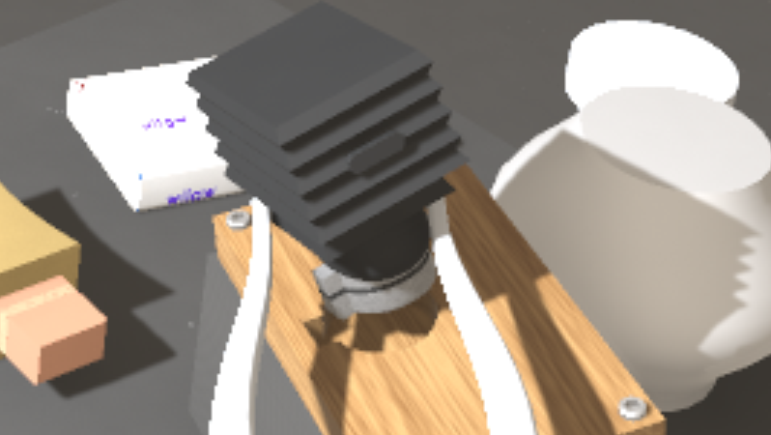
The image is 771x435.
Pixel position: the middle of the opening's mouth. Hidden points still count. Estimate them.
(379, 310)

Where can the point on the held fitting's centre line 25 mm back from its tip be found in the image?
(357, 203)

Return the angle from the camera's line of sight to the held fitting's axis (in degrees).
61°

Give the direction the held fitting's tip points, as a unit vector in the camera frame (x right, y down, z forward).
[0.38, 0.88, 0.27]

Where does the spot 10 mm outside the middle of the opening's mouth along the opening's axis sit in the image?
(377, 280)

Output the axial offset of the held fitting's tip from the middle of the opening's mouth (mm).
4.2 mm

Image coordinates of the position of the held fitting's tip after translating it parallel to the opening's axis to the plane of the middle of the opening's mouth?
(391, 297)

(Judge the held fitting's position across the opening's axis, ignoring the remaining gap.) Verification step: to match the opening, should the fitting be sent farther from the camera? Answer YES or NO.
NO

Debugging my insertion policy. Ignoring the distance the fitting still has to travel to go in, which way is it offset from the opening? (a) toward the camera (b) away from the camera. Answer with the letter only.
b

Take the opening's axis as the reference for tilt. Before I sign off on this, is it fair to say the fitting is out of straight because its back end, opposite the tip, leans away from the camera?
Yes

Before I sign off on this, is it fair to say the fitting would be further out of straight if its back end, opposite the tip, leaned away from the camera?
Yes

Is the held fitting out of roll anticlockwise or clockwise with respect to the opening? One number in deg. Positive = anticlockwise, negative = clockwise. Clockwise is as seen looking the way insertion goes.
7

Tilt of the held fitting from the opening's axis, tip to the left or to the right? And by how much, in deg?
Right, 15°

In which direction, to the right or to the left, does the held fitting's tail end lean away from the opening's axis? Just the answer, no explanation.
Left

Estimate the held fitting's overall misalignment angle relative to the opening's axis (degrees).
19°
